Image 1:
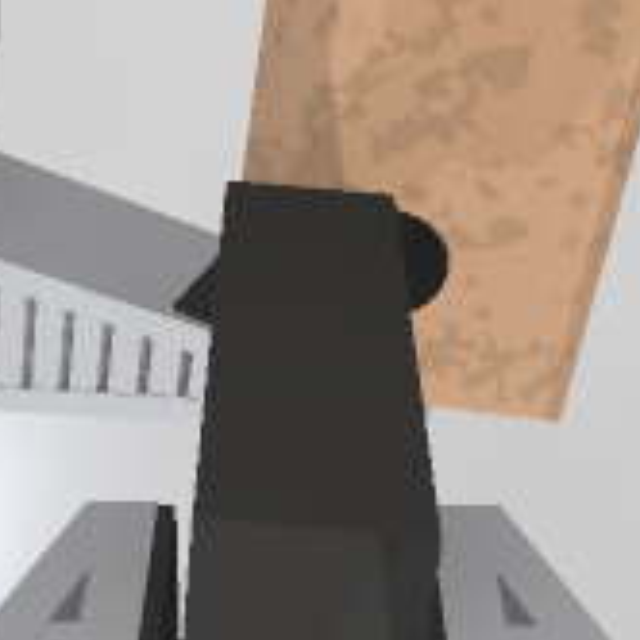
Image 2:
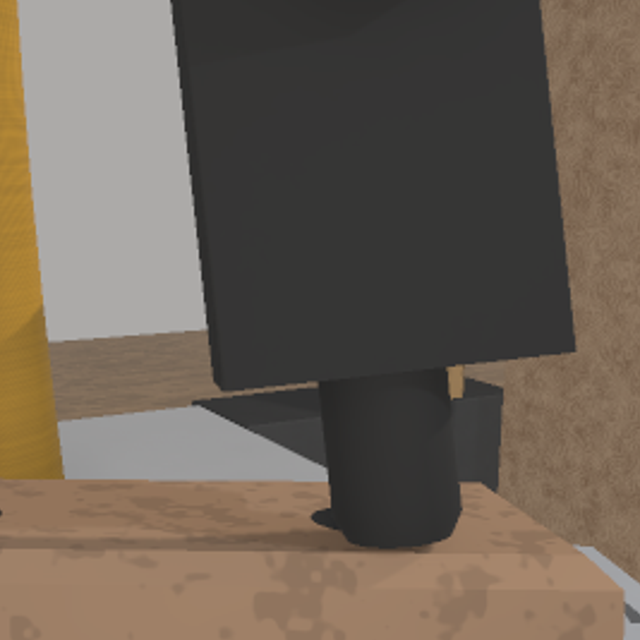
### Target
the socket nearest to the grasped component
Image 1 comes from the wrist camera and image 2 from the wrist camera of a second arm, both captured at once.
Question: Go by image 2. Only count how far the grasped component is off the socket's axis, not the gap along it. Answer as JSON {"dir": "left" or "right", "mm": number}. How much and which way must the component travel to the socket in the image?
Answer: {"dir": "left", "mm": 2.2}
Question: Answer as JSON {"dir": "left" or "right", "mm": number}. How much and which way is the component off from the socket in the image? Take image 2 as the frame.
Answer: {"dir": "right", "mm": 2.2}
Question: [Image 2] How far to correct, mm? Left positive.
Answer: 2.2 mm
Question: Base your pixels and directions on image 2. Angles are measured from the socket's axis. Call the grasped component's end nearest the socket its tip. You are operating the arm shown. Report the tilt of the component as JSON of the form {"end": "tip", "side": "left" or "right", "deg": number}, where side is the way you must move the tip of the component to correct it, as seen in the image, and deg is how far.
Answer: {"end": "tip", "side": "left", "deg": 7}
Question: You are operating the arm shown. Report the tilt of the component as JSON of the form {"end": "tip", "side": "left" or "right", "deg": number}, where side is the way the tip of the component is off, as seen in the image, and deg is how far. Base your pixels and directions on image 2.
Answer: {"end": "tip", "side": "right", "deg": 7}
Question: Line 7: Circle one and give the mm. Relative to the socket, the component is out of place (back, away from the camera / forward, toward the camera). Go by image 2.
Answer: Forward, toward the camera, 7.9 mm
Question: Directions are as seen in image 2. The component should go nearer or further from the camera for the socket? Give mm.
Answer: Further, 7.9 mm.
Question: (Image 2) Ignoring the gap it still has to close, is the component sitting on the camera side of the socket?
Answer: Yes
